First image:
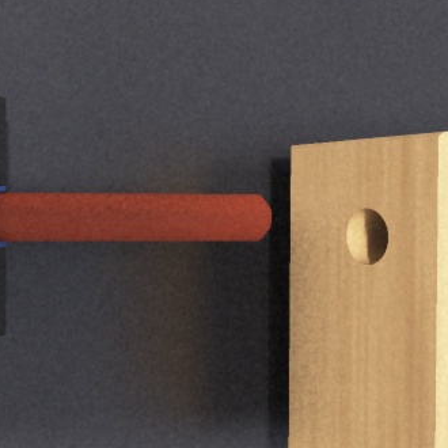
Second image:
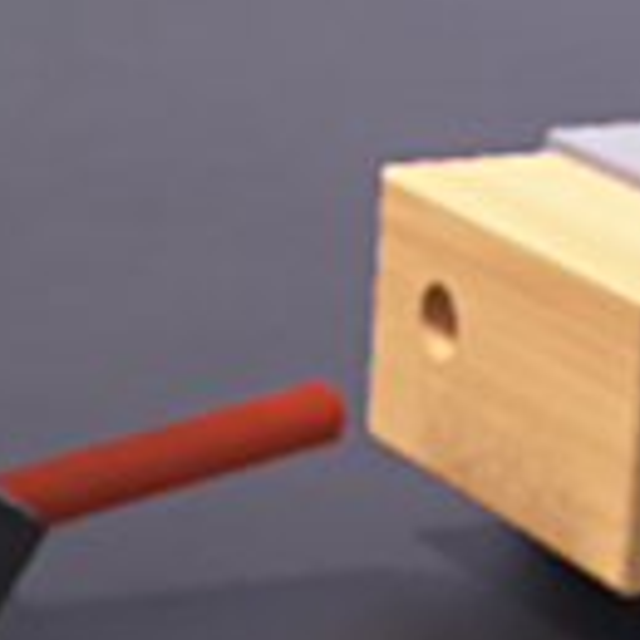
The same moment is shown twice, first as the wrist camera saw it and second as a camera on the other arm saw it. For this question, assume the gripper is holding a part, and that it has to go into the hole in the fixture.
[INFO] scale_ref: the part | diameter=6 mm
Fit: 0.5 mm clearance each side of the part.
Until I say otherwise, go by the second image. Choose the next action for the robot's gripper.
Tilt the part's back end 10° toward the top of the picture and 4° to the near side, pivoting on its tip. Shift the part 7 mm toward the top of the picture and 5 mm to the near side. Then slide it straight in.
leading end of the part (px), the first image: [264, 217]
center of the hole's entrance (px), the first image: [366, 236]
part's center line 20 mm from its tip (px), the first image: [114, 217]
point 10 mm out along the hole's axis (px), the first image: [299, 237]
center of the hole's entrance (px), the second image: [438, 319]
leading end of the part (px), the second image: [336, 407]
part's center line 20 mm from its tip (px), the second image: [138, 466]
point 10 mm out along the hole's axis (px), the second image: [340, 329]
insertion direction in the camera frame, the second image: [0.92, -0.10, 0.37]
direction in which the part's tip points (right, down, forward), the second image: [0.91, -0.26, 0.31]
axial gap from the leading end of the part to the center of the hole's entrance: 9 mm
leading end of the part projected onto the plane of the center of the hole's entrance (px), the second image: [420, 398]
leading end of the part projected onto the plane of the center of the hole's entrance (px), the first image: [320, 217]
